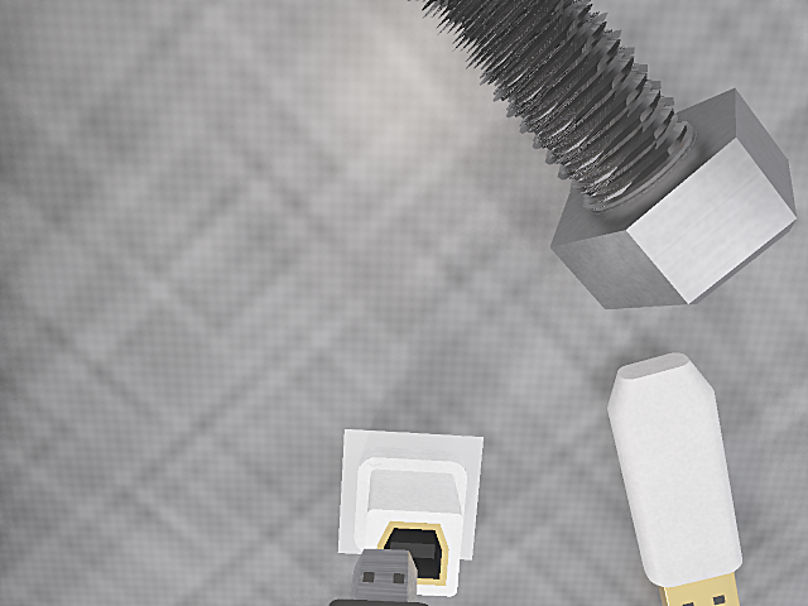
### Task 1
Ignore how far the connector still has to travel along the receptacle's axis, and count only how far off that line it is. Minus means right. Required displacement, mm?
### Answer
-3.6 mm
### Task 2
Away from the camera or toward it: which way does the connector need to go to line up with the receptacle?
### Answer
away
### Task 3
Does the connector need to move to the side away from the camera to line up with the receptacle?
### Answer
Yes
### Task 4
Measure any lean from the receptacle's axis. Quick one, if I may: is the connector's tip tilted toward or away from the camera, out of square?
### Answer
Toward
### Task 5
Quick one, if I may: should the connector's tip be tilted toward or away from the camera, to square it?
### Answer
Away
